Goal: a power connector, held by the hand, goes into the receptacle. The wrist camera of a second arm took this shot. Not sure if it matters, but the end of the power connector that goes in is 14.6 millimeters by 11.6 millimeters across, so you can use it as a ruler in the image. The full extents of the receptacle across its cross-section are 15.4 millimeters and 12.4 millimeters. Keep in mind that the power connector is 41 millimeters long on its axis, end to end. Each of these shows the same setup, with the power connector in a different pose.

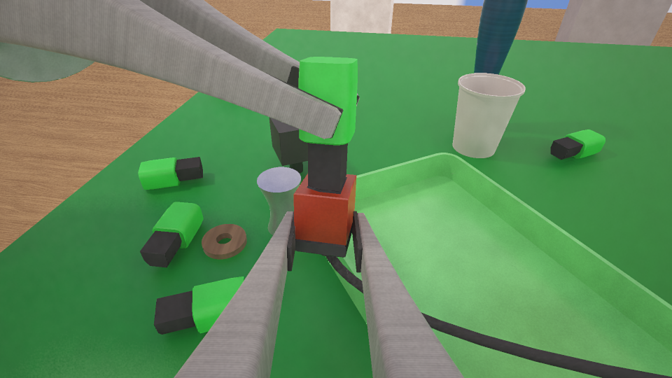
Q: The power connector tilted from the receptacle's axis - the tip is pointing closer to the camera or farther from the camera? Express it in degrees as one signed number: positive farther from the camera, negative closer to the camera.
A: 0

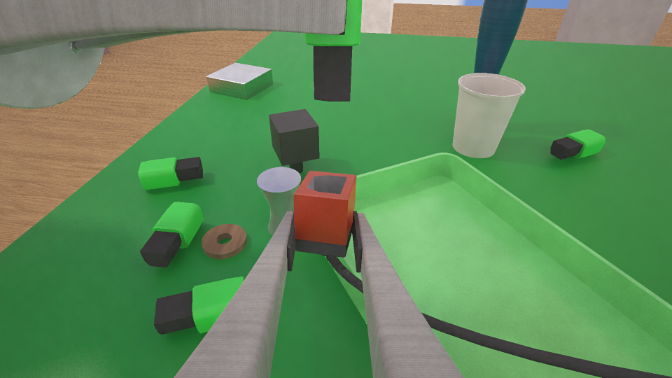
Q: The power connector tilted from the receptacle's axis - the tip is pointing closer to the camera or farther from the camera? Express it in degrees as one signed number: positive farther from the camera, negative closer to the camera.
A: 4

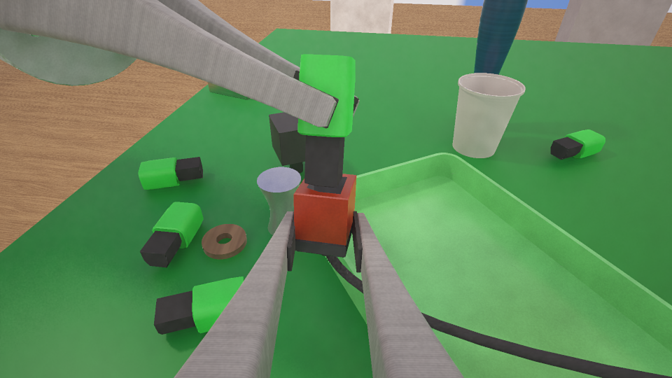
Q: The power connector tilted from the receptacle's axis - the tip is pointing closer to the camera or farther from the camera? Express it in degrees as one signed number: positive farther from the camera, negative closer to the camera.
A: -9

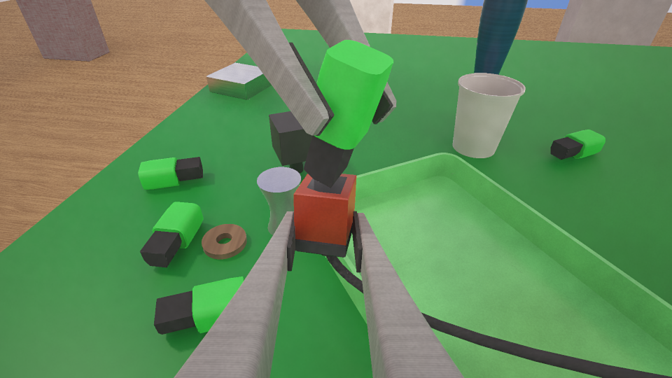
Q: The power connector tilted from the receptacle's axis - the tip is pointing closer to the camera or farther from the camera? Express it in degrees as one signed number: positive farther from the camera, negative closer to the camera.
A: 17

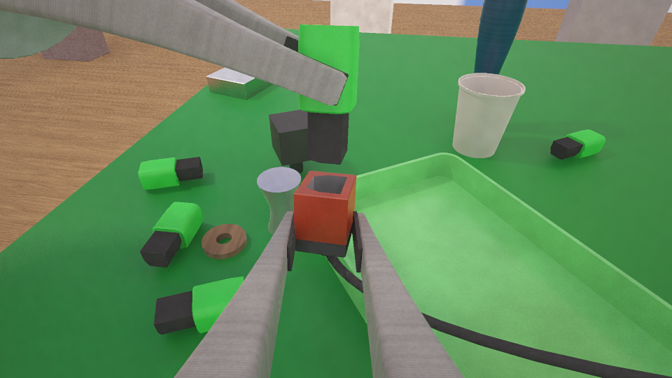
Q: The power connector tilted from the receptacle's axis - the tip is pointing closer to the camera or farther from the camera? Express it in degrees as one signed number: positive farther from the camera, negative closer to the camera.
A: 0
